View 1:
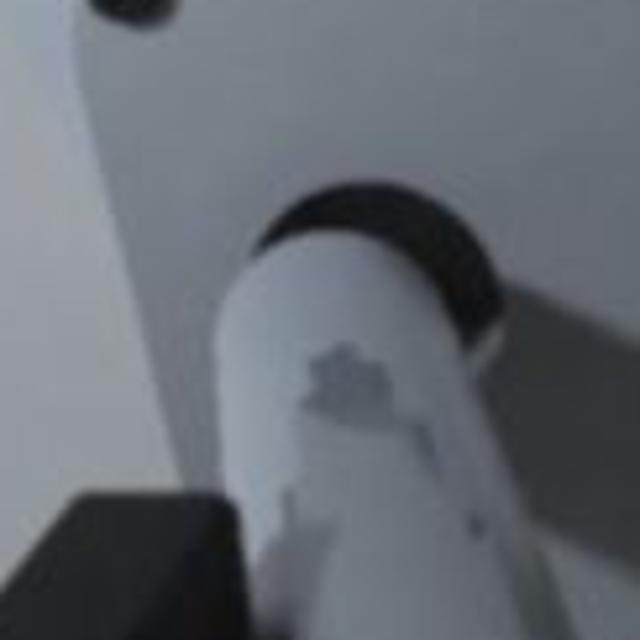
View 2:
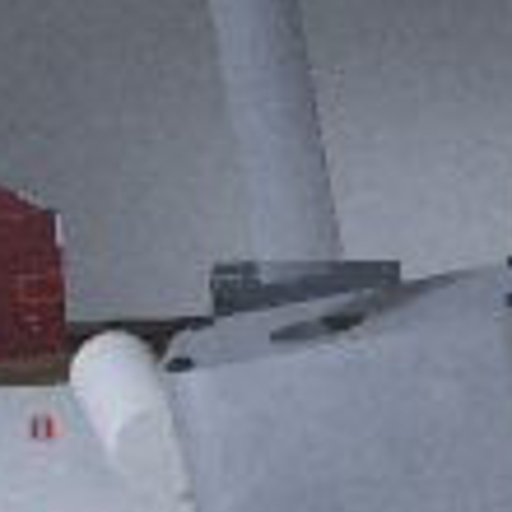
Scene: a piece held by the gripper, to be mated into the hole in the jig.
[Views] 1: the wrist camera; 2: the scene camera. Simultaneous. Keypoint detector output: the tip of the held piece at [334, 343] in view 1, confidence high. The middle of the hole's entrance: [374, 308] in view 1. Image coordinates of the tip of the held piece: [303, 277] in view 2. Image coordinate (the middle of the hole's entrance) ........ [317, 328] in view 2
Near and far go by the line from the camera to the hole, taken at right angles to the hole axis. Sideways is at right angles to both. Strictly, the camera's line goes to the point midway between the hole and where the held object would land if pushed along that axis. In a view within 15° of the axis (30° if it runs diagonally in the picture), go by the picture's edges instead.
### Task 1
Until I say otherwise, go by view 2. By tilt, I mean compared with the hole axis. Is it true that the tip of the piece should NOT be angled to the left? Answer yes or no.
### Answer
yes
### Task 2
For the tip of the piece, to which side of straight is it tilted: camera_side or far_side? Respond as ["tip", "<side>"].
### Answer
["tip", "camera_side"]
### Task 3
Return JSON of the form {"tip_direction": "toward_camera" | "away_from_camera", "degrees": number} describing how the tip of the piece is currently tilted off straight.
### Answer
{"tip_direction": "toward_camera", "degrees": 10.1}
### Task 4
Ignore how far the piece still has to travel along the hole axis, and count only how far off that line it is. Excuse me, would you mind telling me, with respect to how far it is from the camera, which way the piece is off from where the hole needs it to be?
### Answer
Too near the camera
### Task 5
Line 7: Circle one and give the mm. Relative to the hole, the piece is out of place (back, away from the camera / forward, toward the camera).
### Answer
Forward, toward the camera, 1.7 mm
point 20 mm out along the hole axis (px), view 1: [344, 371]
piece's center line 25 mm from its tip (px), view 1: [355, 432]
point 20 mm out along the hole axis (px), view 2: [296, 237]
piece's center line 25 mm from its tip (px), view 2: [282, 161]
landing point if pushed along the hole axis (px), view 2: [315, 330]
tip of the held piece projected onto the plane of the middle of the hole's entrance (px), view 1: [352, 309]
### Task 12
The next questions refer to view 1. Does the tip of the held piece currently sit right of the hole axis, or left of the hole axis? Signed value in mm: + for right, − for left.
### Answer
-1.6
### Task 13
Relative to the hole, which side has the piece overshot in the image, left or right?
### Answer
Left
